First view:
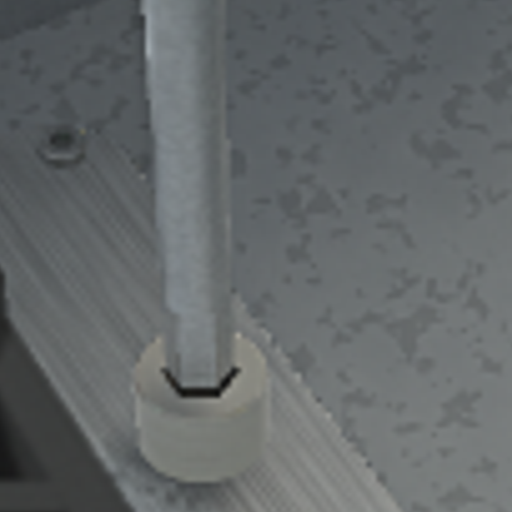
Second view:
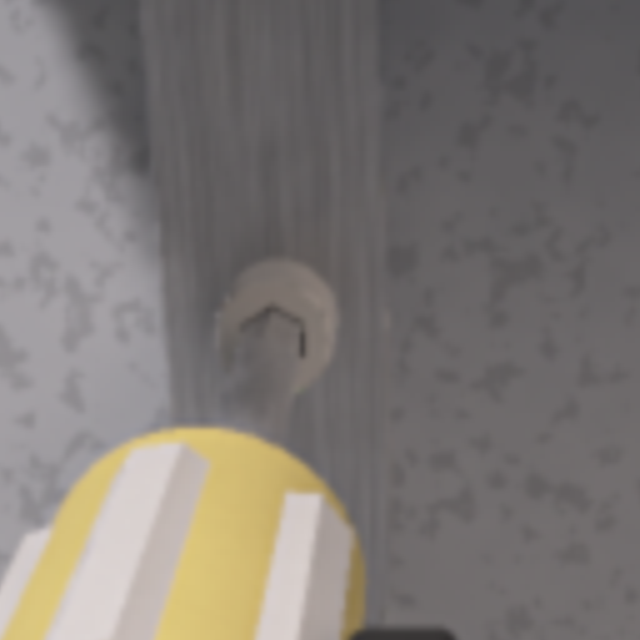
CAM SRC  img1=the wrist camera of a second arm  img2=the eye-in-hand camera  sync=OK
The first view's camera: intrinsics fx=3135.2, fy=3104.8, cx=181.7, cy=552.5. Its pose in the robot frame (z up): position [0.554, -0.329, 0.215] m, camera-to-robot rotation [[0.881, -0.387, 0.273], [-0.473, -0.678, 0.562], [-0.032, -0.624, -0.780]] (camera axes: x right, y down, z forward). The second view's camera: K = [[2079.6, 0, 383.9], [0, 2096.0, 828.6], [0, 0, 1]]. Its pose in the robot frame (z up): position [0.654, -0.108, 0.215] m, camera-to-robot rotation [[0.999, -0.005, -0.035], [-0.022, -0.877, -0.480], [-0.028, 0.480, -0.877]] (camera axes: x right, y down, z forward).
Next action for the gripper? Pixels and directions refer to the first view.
It's lined up and straight, so slide it straight in.
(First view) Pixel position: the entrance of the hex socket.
(200, 371)
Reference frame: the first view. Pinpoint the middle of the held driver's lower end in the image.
(199, 368)
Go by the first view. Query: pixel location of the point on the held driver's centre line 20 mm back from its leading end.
(192, 208)
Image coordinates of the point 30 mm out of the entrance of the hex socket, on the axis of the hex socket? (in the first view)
(189, 122)
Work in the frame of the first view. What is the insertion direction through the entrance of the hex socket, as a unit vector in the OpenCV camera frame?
[0.03, 0.62, 0.78]
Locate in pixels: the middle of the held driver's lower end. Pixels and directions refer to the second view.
(274, 338)
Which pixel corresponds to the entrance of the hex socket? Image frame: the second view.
(273, 339)
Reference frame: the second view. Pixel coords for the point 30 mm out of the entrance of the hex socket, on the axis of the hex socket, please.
(248, 435)
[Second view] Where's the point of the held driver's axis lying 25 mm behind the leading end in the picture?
(252, 417)
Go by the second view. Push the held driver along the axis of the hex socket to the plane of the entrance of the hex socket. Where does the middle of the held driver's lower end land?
(274, 338)
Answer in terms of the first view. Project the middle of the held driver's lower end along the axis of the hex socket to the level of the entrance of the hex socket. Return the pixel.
(199, 370)
